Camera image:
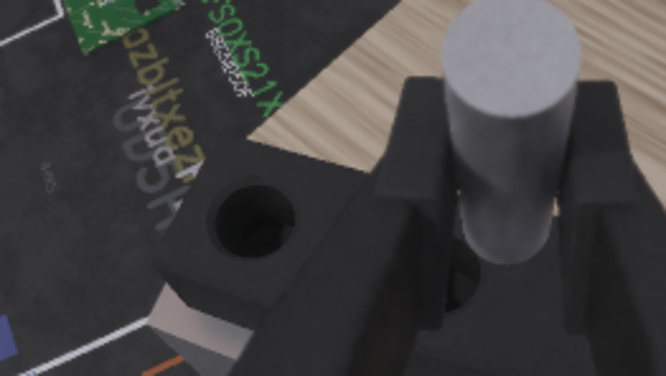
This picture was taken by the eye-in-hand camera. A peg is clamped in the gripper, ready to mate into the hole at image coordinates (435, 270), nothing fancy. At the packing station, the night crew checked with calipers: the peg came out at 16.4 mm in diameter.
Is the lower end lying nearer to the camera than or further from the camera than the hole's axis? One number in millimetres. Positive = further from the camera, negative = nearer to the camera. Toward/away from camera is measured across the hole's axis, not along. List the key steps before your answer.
Lower end at [506, 223], hole at [435, 270]
Gap along the axis ≈ 31.1 mm
Pushed straight in, it lands at [507, 283]
Its miss has a component of 20.9 px nearer to the camera
Scale that way ≈ 4.07 px/mm
Offset = 20.9 / 4.07 = 5.1 mm
Answer: -5.1
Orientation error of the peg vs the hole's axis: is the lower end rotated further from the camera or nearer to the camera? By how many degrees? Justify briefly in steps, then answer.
If it were straight, the peg would be seen about 26° from end-on
It's seen about 17° from end-on
Its upper end leans 26 - 17 = 9° nearer to the camera, so its lower end points further from the camera
Answer: further, 9°
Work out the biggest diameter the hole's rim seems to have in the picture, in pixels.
90 px
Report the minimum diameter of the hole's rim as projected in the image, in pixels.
80 px
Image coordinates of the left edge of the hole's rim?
[391, 274]
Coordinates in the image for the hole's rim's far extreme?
[432, 231]
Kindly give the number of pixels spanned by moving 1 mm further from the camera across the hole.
4.0
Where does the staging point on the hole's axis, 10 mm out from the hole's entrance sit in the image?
[432, 252]
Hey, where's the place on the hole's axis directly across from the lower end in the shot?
[423, 208]
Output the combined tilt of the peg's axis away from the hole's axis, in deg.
9°
